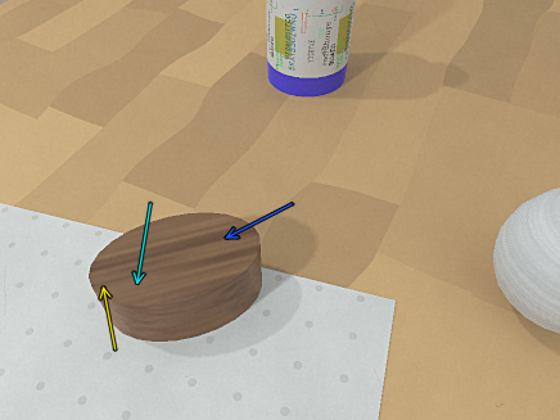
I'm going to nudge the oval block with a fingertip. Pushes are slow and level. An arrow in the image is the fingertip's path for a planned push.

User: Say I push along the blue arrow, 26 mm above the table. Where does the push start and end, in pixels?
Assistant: From [292, 203] to [226, 237]

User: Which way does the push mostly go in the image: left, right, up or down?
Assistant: left

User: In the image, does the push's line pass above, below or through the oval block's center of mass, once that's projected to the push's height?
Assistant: Through it

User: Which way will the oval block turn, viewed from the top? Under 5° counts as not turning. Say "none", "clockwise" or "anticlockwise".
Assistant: none
